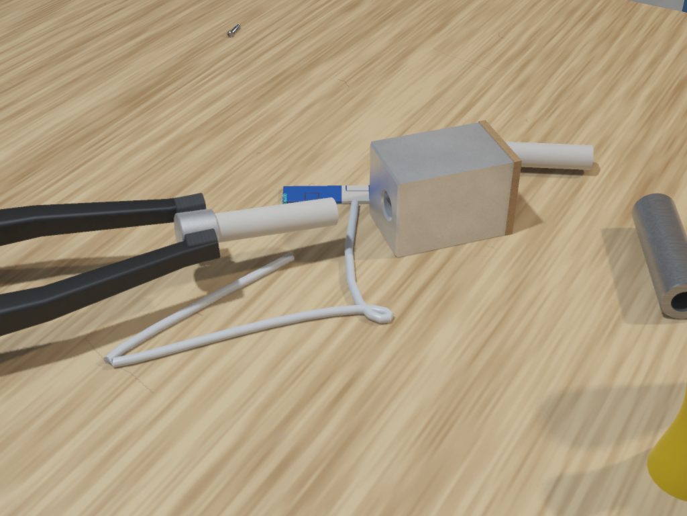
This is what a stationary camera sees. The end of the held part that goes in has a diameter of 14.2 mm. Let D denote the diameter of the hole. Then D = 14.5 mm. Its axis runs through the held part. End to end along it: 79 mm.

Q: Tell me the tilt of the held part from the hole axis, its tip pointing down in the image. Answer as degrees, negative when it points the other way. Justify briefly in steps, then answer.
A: Tip at (333, 211)
50 mm back along its center line: (237, 225)
If it were straight, that would be at (236, 230)
The difference has a component of 4.9 px up in the image
At about 2.05 px/mm, that's 4.9 / 2.05 = 2.4 mm
Its tail end leans asin(2.4 / 50) = 3° that way, so its tip points down in the image
=> 3
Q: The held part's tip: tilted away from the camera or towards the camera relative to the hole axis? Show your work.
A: If it were straight, the held part would be seen about 76° from end-on
It's seen about 71° from end-on
Its tail end leans 76 - 71 = 5° towards the camera, so its tip points away from the camera
=> away
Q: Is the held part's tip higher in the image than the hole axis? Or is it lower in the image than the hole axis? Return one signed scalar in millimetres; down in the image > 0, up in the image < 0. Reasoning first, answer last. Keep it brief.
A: Tip at (333, 211), hole at (386, 205)
Gap along the axis ≈ 28.7 mm
Pushed straight in, it lands at (386, 201)
Its miss has a component of 4.3 px up in the image
Scale that way ≈ 1.95 px/mm
Offset = 4.3 / 1.95 = 2.2 mm
=> -2.2
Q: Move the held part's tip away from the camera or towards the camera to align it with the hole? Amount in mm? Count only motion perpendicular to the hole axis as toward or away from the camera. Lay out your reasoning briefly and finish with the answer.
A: Tip at (333, 211), hole at (386, 205)
Gap along the axis ≈ 28.7 mm
Pushed straight in, it lands at (386, 201)
Its miss has a component of 0.9 px towards the camera
Scale that way ≈ 0.58 px/mm
Offset = 0.9 / 0.58 = 1.6 mm
=> away, 1.6 mm
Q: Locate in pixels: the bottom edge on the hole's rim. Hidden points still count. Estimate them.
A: (389, 219)
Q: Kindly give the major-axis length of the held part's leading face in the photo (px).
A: 28 px
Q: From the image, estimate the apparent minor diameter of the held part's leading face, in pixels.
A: 9 px
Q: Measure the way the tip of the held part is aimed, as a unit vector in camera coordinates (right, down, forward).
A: [0.93, -0.15, 0.33]
